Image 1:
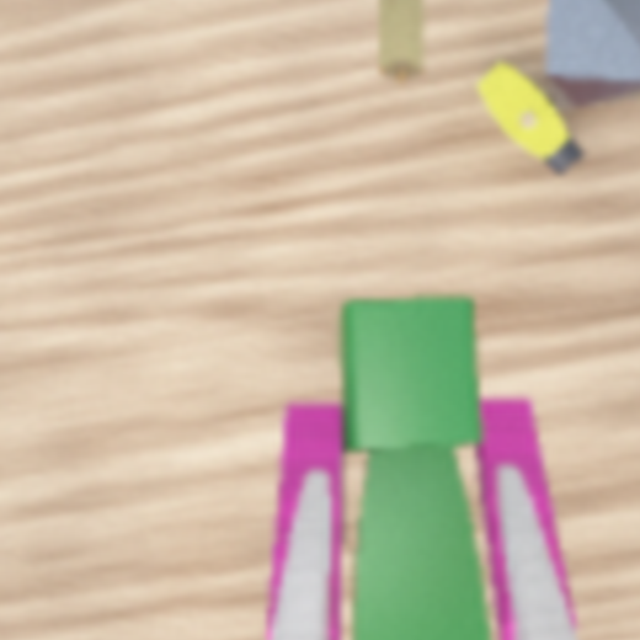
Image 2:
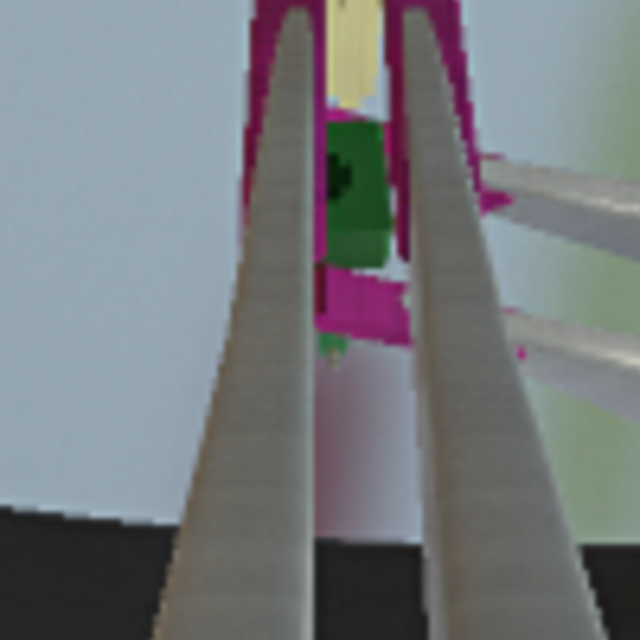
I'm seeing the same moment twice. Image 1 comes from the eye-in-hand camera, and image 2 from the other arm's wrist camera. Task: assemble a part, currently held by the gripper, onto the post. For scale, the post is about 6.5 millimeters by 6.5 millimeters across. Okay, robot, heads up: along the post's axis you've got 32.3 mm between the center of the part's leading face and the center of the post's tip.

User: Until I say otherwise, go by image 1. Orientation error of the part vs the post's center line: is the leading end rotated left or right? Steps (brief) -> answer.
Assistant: Leading end at (403, 306)
30 mm back along its center line: (414, 525)
If it were straight, that would be at (405, 525)
The difference has a component of 9.1 px right
At about 7.37 px/mm, that's 9.1 / 7.37 = 1.2 mm
Its rear end leans asin(1.2 / 30) = 2° that way, so its leading end points left
Final answer: left
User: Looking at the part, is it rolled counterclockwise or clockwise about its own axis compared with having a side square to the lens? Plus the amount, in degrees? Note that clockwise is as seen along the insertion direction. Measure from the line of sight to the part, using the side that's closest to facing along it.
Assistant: clockwise, 6 degrees
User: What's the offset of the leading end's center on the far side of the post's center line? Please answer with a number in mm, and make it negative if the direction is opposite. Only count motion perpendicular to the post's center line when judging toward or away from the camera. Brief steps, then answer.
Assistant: Image 1: leading end at (403, 306), post at (401, 77)
Image 2: leading end at (329, 177), post at (349, 88)
Let g be the gap along the axis, d the offset away from image 1's camera, and s the offset to the right in image 1
s ≈ -0.2 mm
In image 1 it looks 31.6 mm out along the axis: 0.95 g + 0.3 d = 31.6
In image 2 it looks -2.5 mm across the axis (right is positive): -1.0 d - 0.03 s = -2.5
Solving: g = 32.5 mm, d = 2.5 mm
Final answer: +2.5
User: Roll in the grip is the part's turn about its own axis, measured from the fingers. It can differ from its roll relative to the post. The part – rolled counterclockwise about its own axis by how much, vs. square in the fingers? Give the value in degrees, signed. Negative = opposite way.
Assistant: -5
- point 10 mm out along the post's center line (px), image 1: (402, 146)
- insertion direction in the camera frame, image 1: [-0.01, -0.99, 0.16]
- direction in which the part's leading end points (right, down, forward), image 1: [-0.05, -0.98, 0.17]
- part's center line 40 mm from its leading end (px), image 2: (328, 252)
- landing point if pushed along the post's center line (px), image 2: (330, 89)
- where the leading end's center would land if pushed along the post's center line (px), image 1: (400, 82)
